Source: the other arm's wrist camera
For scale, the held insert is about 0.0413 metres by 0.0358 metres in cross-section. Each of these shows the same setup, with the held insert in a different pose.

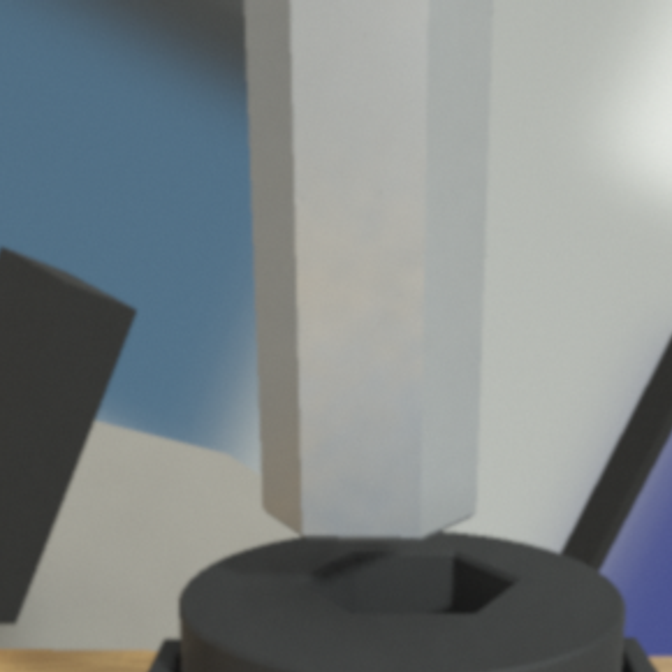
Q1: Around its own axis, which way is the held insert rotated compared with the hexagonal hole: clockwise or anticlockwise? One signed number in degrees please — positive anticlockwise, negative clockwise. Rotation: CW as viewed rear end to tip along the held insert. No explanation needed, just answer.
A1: -5
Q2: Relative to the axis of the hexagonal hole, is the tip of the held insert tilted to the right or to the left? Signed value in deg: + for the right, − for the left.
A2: 0
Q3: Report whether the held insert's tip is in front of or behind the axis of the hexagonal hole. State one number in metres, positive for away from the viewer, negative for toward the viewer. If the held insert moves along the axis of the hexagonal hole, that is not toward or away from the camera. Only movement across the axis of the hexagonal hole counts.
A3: -0.0011
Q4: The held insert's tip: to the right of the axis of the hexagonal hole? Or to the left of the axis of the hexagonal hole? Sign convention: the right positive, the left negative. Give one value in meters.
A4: -0.0079

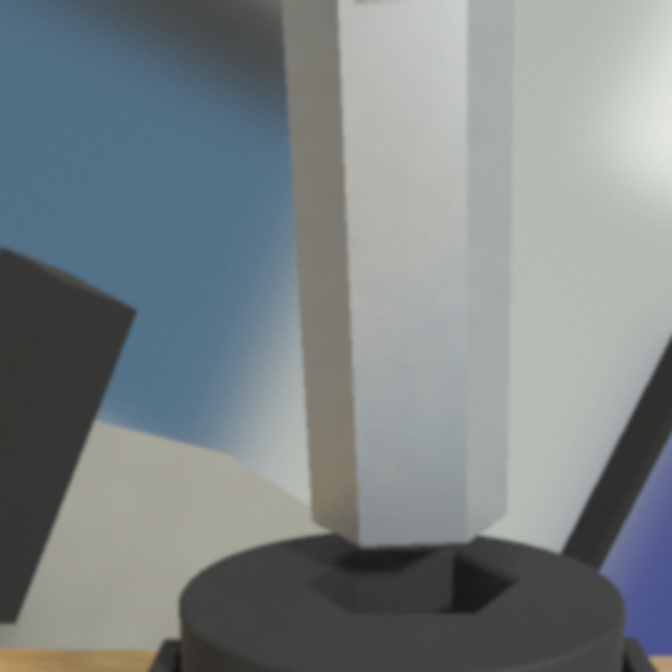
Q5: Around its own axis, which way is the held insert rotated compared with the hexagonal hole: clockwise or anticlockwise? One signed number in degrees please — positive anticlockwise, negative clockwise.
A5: 0
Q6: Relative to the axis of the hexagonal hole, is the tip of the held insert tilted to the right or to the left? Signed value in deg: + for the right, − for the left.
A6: 2
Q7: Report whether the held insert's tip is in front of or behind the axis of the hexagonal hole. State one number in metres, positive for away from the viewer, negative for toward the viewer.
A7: 0.0160
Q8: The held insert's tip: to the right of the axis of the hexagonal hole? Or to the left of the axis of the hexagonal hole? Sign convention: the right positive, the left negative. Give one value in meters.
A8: 0.0000

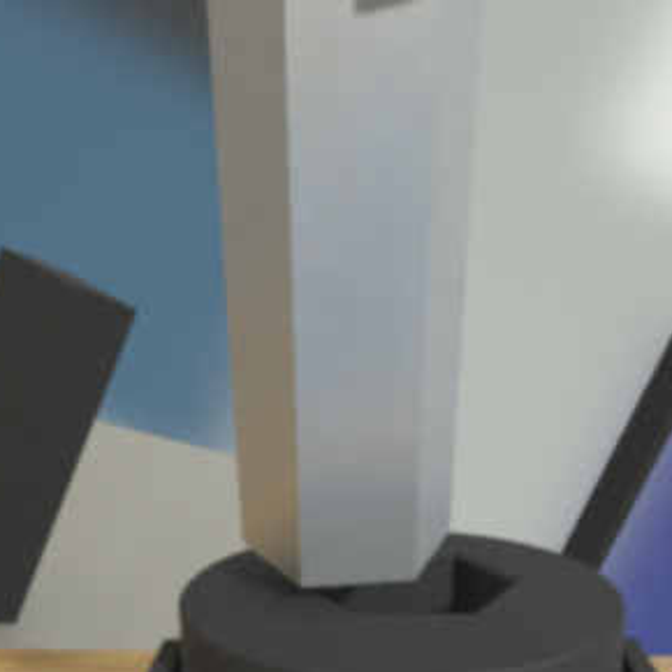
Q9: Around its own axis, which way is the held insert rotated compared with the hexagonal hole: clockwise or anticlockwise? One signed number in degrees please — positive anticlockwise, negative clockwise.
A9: 7
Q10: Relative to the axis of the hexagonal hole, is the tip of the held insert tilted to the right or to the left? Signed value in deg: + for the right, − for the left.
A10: -1
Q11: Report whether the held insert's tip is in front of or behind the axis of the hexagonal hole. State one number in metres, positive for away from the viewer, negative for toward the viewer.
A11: 0.0022
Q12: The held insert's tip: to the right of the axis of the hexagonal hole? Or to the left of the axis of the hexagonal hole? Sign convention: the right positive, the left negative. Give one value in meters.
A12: -0.0122
